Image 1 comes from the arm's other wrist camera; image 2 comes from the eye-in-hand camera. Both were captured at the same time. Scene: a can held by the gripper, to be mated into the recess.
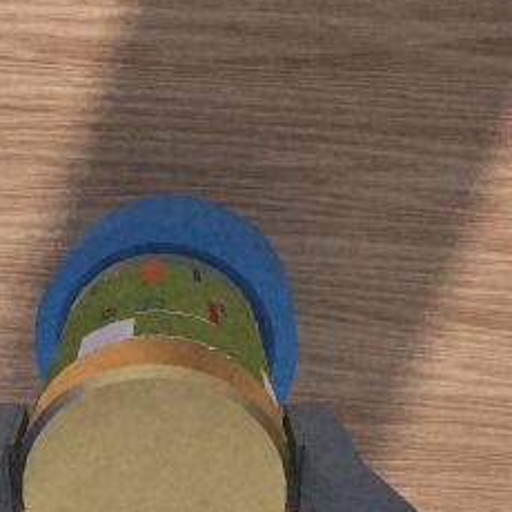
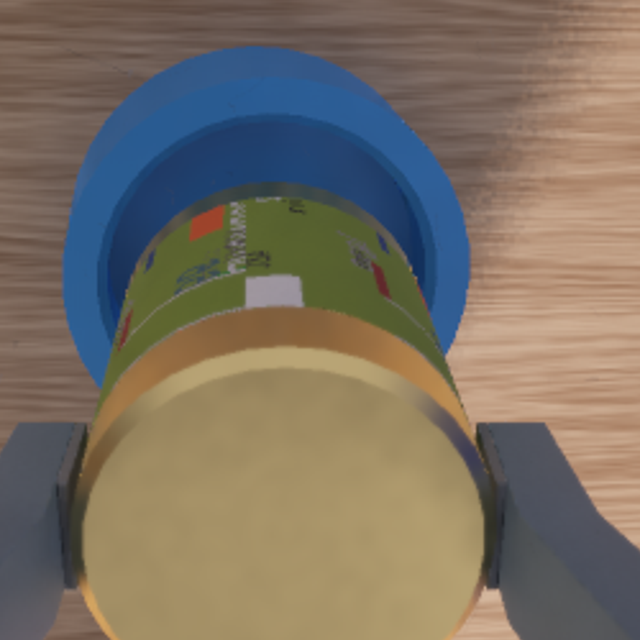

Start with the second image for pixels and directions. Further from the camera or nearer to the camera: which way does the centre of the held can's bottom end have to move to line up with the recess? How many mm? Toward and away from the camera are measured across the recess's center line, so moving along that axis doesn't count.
4.8 mm nearer

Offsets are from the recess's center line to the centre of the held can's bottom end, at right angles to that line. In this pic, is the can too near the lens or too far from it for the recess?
Too far

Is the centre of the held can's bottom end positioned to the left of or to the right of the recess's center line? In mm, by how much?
1.4 mm left

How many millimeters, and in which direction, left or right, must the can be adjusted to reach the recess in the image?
1.4 mm, right

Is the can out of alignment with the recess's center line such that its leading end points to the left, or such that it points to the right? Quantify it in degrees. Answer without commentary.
5 deg right

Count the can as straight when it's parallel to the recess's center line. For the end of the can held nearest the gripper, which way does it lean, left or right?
left

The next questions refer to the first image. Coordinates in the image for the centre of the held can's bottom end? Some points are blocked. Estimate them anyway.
(161, 346)

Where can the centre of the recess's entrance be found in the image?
(163, 350)

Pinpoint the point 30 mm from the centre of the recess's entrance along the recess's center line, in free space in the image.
(153, 391)

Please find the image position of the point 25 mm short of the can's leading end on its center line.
(159, 381)

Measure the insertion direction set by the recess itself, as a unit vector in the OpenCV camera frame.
[0.11, -0.41, 0.90]

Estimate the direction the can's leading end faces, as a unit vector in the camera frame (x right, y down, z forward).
[0.02, -0.42, 0.91]

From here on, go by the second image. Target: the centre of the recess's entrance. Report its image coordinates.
(269, 284)

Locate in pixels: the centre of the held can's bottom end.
(273, 323)

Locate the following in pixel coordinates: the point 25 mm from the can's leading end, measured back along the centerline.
(275, 375)

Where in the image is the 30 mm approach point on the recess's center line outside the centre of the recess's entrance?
(285, 341)

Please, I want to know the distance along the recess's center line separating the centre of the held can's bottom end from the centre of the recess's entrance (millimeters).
9.0

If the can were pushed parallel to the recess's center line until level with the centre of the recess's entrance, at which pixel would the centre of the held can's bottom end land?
(268, 307)

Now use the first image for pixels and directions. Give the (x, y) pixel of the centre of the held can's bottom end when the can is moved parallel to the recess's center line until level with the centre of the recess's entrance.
(164, 335)
